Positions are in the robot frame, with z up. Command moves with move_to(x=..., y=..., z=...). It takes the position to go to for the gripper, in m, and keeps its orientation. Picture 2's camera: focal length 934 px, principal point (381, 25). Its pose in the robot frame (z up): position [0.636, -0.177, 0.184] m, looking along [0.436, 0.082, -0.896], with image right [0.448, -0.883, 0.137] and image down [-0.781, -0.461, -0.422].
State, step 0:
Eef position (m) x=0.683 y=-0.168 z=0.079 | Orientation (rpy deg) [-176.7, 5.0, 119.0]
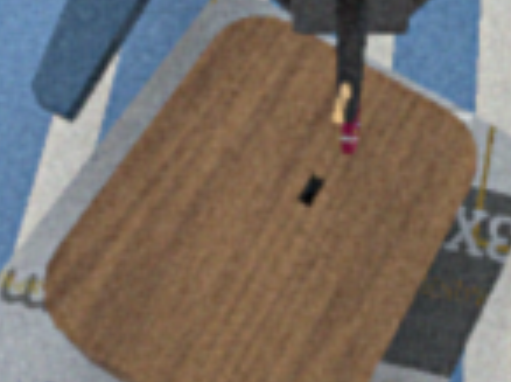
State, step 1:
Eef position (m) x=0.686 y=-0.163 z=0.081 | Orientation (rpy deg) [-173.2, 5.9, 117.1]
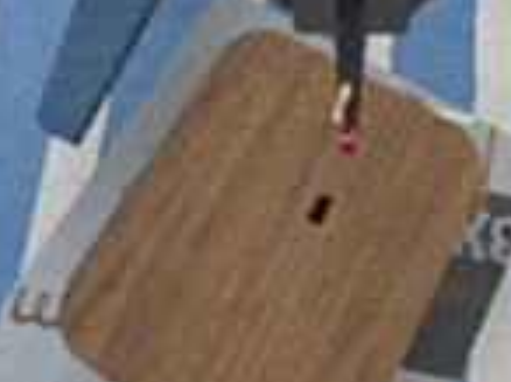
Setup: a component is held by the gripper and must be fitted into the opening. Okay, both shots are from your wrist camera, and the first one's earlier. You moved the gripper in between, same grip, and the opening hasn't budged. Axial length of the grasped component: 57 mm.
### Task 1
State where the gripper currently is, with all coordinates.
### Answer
x=0.686 y=-0.163 z=0.081
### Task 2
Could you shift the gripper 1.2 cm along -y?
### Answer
move_to(x=0.686, y=-0.175, z=0.081)
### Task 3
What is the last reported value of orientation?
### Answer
[-173.2, 5.9, 117.1]
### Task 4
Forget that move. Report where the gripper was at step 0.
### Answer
x=0.683 y=-0.168 z=0.079
